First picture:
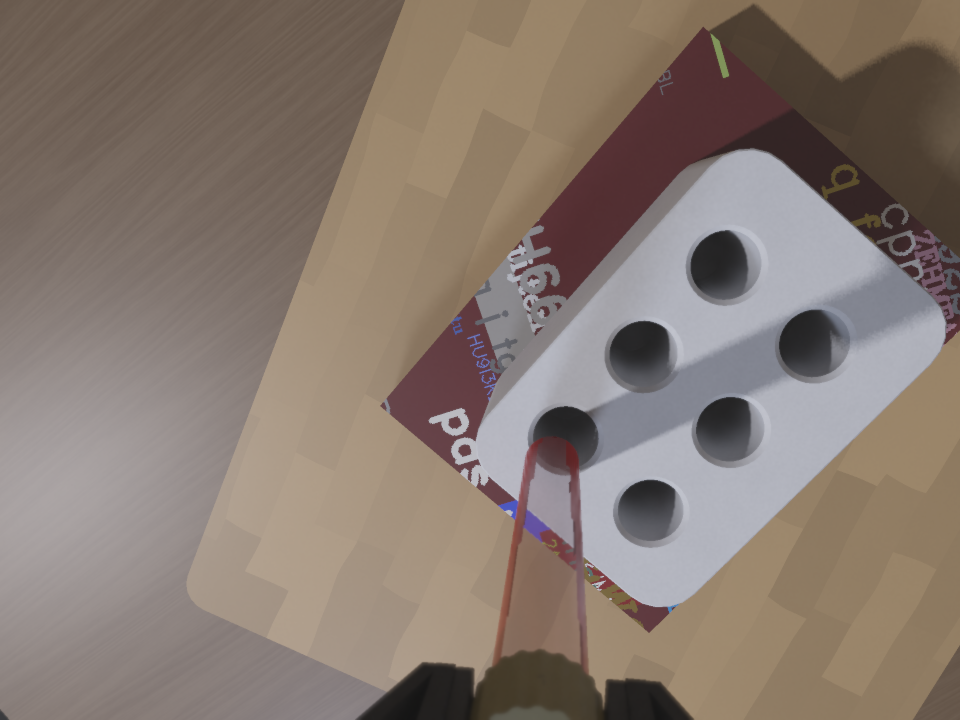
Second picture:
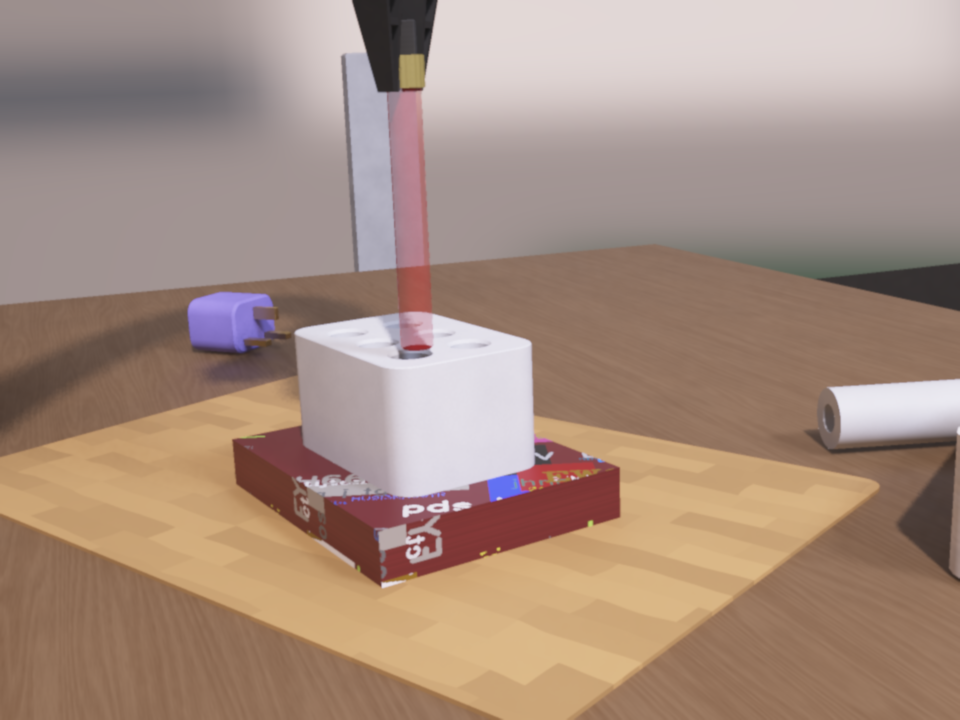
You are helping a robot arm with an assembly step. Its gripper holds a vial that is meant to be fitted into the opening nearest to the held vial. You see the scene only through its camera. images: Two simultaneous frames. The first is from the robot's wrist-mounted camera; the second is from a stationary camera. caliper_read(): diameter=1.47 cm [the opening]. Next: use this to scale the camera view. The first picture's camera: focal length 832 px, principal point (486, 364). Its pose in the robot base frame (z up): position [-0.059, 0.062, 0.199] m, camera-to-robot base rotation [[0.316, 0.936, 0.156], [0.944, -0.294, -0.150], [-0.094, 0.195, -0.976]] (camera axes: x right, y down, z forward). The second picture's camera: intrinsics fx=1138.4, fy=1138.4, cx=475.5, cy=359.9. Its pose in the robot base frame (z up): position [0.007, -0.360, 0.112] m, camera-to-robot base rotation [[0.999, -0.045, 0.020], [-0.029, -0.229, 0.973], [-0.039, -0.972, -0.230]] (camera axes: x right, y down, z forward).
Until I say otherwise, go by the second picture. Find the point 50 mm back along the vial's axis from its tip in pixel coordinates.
(410, 208)

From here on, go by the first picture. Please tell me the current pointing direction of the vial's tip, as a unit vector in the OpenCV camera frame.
[0.09, -0.19, 0.98]

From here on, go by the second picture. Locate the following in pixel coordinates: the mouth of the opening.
(410, 354)

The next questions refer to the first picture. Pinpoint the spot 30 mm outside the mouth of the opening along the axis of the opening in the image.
(565, 484)

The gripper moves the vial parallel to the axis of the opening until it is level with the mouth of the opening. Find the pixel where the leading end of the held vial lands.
(552, 456)

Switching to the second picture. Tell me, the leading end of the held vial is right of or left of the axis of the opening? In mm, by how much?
Right, 3 mm

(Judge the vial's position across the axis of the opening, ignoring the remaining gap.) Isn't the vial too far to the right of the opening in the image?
Yes

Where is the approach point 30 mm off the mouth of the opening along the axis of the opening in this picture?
(405, 273)

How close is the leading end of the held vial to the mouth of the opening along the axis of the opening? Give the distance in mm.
3 mm

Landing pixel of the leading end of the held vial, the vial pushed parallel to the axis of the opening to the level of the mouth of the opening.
(417, 356)

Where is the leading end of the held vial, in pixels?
(417, 347)

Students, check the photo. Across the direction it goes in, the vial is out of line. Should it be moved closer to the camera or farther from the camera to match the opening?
Farther

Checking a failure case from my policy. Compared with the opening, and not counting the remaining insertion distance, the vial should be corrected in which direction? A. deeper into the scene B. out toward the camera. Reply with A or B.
A

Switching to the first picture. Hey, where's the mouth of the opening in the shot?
(565, 439)

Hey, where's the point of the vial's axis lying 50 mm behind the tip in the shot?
(546, 555)

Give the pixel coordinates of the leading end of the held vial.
(551, 460)
